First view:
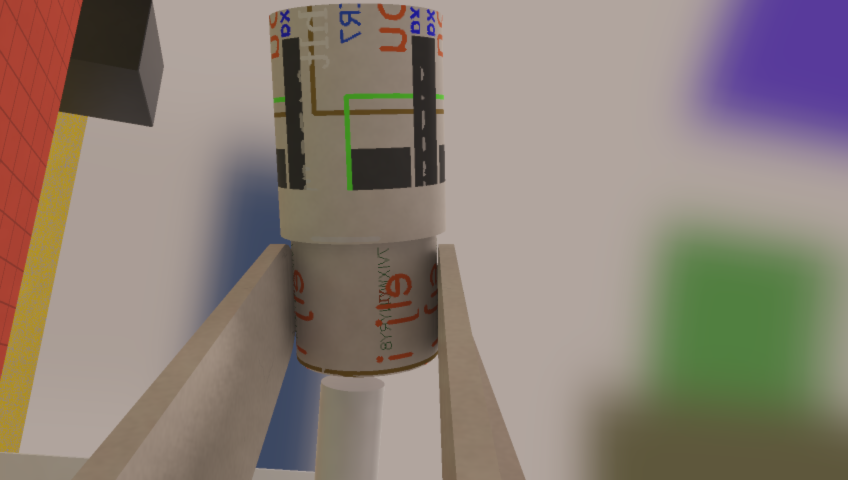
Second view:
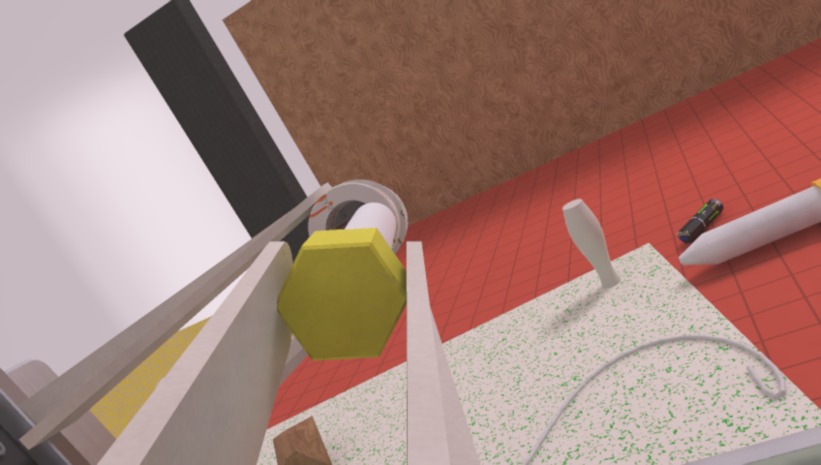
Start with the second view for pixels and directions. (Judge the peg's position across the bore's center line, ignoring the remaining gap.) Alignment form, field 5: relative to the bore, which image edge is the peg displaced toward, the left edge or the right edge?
Right edge
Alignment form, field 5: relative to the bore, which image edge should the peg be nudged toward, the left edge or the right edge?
Left edge
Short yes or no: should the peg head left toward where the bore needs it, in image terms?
Yes
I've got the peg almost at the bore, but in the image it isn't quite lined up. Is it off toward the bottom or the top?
top
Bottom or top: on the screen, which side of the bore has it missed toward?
top
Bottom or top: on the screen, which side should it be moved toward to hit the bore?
bottom
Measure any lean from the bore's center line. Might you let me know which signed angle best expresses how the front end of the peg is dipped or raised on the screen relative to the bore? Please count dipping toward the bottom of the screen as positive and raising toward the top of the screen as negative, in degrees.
-8°
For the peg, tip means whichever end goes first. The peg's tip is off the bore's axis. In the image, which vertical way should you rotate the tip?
Down
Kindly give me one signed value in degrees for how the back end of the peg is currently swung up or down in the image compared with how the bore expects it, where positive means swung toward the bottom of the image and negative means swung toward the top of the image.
+8°
